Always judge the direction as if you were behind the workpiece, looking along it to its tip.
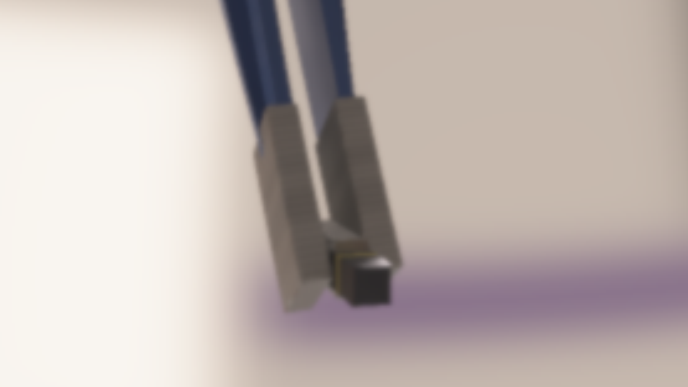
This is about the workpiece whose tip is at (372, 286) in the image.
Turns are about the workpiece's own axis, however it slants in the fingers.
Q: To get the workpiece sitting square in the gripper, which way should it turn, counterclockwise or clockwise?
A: Clockwise
